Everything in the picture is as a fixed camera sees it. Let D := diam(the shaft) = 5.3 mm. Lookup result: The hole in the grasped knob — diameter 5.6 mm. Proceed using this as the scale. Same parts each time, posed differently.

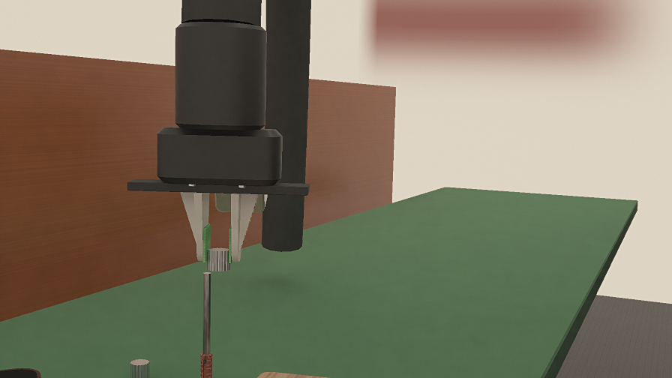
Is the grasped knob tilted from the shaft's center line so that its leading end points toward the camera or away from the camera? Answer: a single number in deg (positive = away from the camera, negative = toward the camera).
-3
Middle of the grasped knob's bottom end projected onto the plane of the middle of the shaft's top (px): (218,272)
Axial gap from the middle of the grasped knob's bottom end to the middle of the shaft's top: 2.1 mm

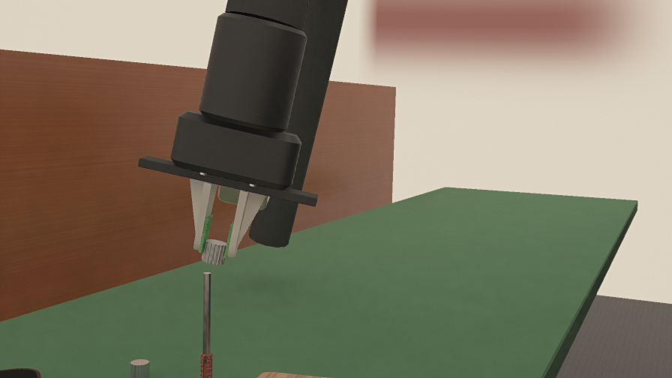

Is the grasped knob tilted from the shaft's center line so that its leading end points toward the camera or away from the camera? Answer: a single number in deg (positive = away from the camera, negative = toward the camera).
2
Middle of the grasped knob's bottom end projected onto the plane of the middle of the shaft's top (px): (212,272)
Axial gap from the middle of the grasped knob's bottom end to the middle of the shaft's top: 8.0 mm

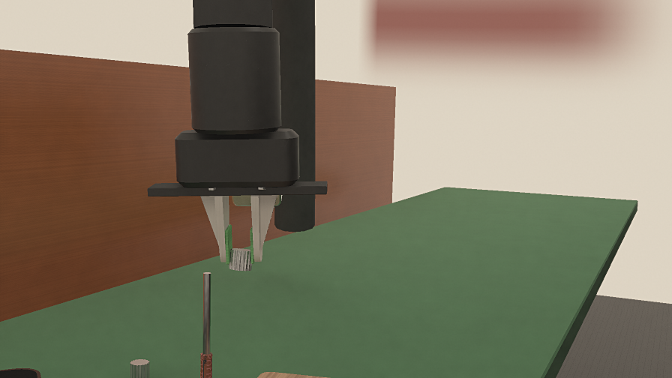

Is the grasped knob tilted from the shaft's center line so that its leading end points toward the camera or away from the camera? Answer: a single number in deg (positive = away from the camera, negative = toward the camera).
-5
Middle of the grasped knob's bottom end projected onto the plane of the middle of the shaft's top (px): (240,270)
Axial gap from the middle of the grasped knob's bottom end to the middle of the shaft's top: 1.0 mm

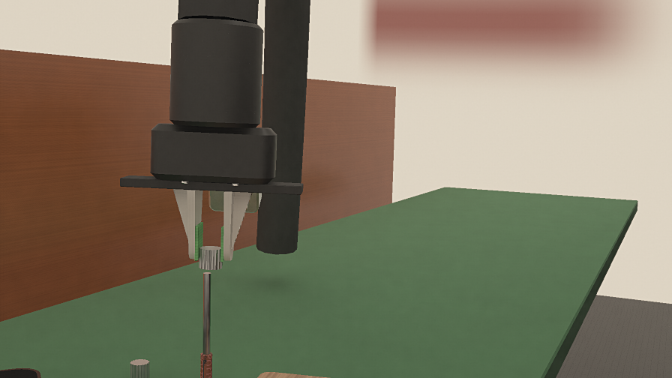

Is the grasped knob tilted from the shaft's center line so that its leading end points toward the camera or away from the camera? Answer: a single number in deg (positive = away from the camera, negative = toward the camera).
0
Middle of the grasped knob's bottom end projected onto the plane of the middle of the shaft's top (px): (210,272)
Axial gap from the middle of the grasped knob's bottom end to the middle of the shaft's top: 3.7 mm

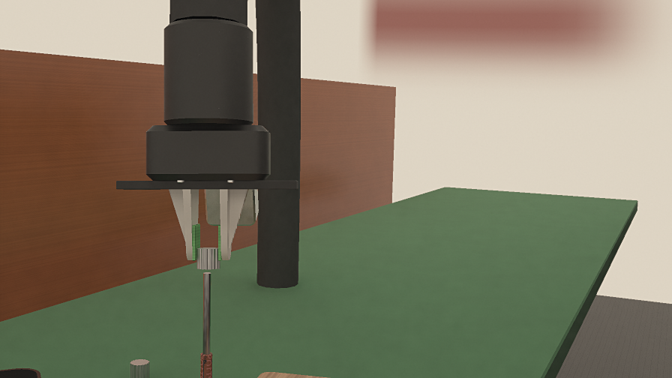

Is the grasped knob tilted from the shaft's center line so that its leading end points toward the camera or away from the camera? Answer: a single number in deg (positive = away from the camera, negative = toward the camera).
-7
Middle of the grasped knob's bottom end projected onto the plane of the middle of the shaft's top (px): (208,273)
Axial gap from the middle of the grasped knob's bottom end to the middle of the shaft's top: 3.7 mm

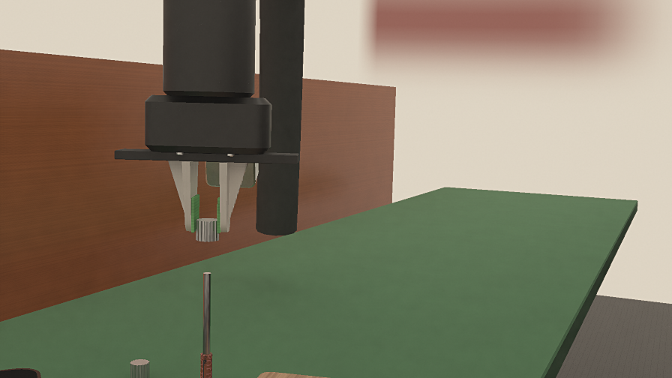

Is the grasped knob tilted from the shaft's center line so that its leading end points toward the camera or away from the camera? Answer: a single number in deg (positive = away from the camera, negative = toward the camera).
0
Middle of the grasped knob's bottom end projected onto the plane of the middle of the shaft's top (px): (207,273)
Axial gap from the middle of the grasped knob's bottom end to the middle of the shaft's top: 23.5 mm

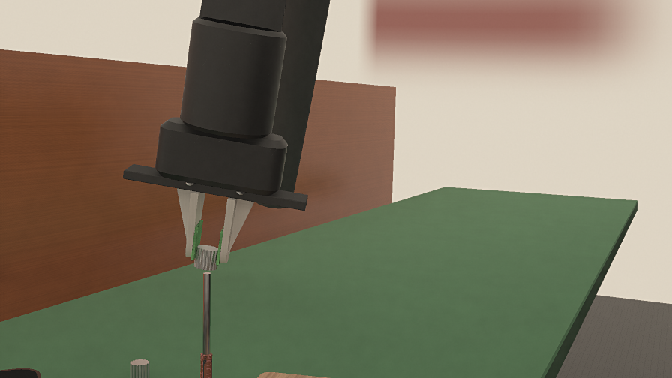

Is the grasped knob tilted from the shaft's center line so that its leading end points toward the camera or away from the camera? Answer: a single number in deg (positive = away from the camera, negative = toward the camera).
2
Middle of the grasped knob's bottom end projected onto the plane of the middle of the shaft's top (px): (205,273)
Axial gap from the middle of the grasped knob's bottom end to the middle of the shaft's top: 4.2 mm

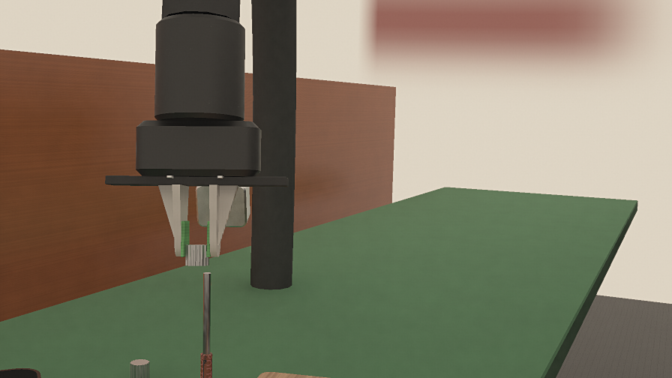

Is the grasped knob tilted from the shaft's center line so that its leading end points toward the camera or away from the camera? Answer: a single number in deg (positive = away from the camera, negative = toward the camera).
-9
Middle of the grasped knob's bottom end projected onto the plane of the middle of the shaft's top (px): (197,274)
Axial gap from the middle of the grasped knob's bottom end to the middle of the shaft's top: 6.7 mm
